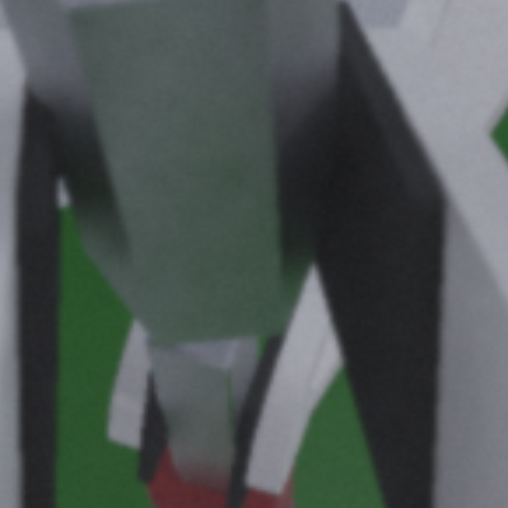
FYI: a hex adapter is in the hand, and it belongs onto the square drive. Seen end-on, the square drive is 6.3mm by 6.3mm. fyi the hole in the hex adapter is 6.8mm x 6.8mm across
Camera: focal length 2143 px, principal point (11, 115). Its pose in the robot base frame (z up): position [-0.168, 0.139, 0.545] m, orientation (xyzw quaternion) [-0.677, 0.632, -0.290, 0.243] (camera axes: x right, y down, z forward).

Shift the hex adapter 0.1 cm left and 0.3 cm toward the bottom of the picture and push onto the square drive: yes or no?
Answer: No. That move goes the wrong way. Turn the hex adapter 6° counterclockwise, as seen from its rear end. Shift the hex adapter 0.1 cm left and 0.3 cm toward the top of the picture. Then slide it straight on.
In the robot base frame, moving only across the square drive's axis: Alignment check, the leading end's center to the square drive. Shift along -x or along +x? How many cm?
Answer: +x, 0.3 cm
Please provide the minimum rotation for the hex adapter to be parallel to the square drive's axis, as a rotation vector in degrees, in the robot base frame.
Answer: [1, 0, 0]
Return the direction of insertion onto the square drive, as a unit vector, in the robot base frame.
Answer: [0.41, -0.18, -0.90]
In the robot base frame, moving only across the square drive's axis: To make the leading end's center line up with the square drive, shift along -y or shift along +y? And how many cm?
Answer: +y, 0.2 cm
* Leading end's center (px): (208, 238)
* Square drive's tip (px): (199, 313)
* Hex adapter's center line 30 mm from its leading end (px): (177, 38)
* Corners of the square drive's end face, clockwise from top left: (174, 266), (248, 289), (224, 361), (150, 338)
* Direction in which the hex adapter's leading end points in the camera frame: [0.13, 0.35, 0.93]
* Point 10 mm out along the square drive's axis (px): (193, 274)
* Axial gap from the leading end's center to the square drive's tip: 2.8 cm
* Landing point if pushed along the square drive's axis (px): (221, 358)
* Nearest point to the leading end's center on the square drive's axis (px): (181, 186)
